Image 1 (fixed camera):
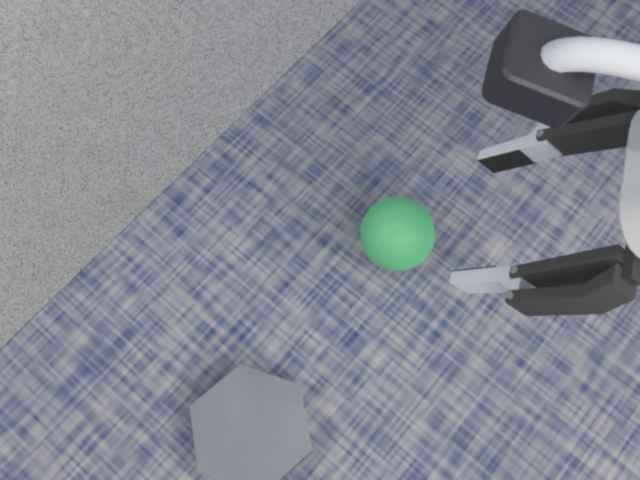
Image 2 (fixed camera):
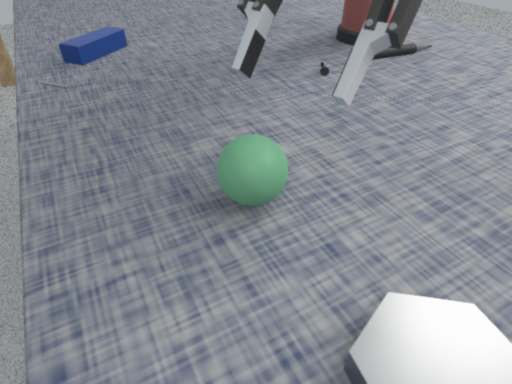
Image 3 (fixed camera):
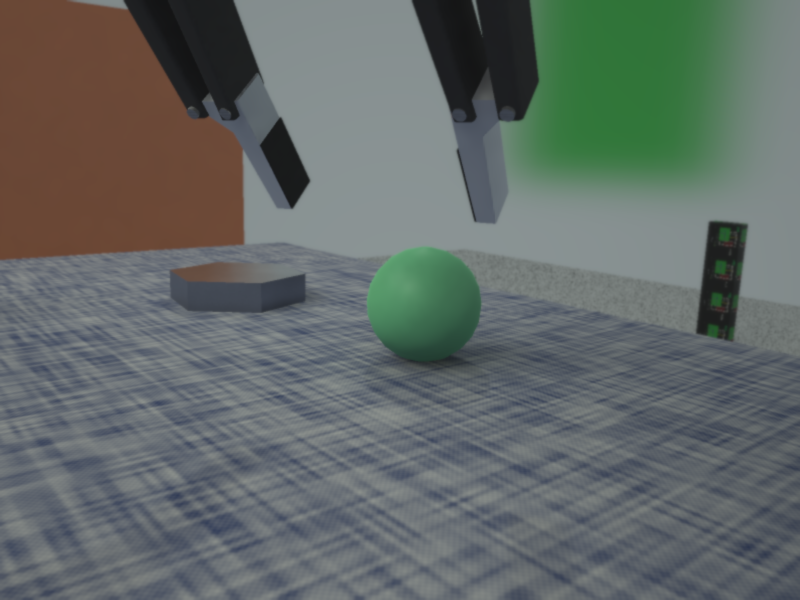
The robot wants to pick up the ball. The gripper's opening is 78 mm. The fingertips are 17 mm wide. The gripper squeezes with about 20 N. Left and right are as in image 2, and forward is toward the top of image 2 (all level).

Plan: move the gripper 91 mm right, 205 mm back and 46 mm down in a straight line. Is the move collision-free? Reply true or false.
true
